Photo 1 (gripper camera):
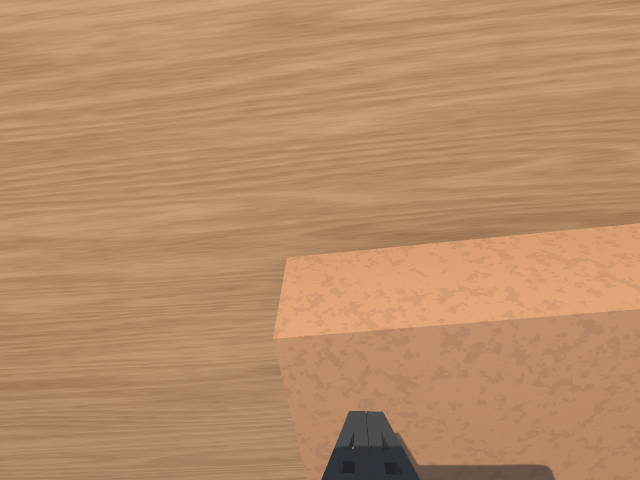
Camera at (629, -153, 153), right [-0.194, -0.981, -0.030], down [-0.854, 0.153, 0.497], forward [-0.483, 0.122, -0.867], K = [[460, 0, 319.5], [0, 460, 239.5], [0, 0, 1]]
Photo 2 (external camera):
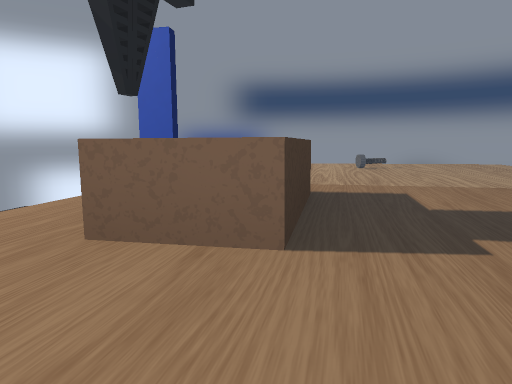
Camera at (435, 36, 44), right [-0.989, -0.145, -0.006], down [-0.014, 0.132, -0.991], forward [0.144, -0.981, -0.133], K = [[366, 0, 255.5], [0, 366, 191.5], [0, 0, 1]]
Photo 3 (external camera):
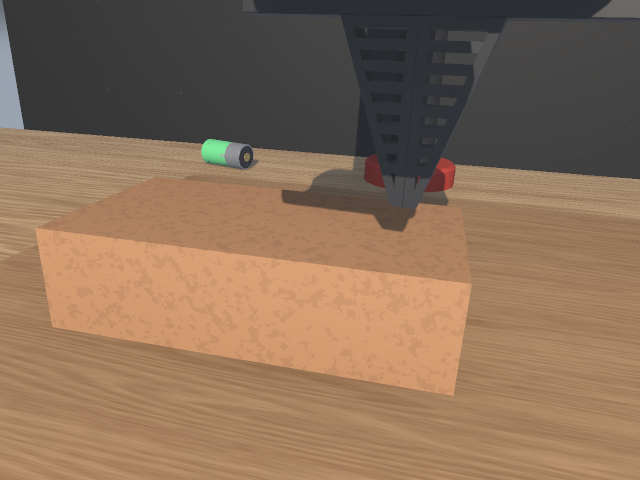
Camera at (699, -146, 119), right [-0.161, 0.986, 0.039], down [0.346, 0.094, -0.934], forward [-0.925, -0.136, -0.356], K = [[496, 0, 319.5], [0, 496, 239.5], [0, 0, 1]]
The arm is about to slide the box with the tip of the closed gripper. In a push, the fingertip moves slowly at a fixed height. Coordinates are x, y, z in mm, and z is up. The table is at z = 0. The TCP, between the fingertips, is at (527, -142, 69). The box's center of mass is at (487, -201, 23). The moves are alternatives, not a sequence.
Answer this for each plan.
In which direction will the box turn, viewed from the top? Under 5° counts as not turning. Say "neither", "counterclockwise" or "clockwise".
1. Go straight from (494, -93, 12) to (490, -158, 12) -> neither
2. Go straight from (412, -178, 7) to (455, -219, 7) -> counterclockwise
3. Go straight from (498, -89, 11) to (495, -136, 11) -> neither
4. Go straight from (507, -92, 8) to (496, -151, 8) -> neither
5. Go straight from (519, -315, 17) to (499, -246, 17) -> neither
